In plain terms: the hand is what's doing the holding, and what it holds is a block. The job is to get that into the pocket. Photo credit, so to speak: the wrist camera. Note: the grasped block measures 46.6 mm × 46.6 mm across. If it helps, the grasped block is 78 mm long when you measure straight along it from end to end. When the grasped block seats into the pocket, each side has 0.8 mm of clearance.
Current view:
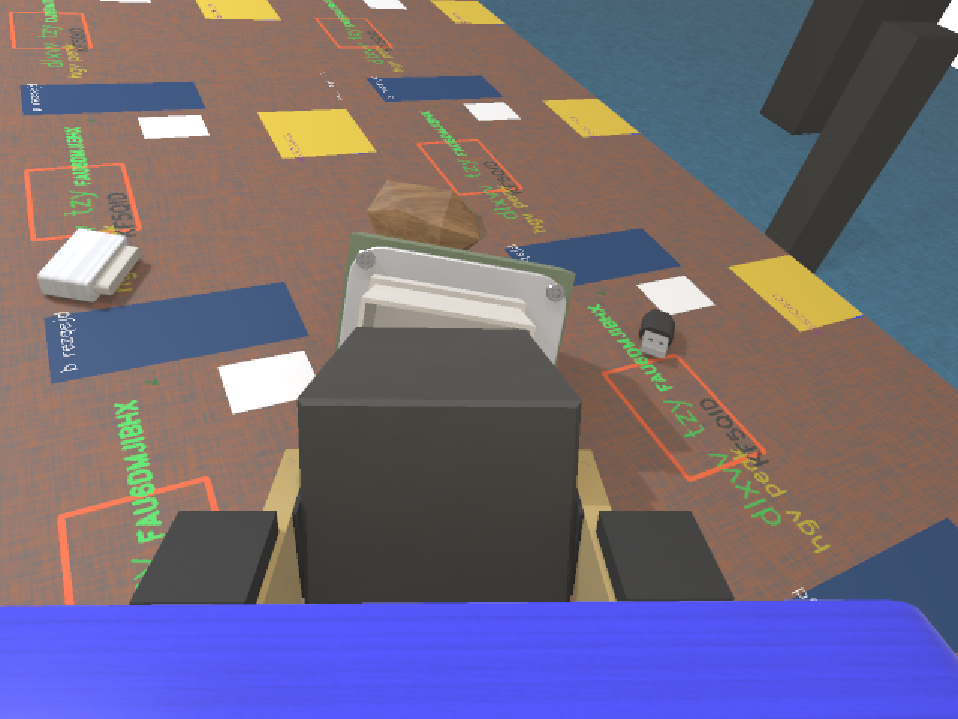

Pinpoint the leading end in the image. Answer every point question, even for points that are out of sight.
[440, 408]
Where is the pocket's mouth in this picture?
[435, 396]
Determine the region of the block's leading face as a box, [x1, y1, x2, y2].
[360, 329, 521, 482]
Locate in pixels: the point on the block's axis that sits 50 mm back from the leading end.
[440, 473]
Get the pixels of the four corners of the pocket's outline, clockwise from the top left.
[365, 302], [530, 330], [500, 483], [343, 460]
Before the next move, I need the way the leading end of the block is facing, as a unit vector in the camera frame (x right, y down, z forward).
[-0.05, -0.21, 0.98]
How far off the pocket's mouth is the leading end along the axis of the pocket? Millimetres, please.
Can't tell exactly from nearly end-on: about 0 to 17 mm. A look from the side would help.
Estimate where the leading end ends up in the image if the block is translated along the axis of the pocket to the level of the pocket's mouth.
[440, 400]
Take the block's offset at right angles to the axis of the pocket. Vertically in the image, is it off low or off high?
Low
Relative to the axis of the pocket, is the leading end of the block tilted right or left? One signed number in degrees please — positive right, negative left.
0
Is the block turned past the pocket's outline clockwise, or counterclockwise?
counterclockwise
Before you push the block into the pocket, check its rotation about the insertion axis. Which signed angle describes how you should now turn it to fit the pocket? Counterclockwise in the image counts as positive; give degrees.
-9°
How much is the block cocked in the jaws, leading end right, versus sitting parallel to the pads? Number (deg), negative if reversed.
0
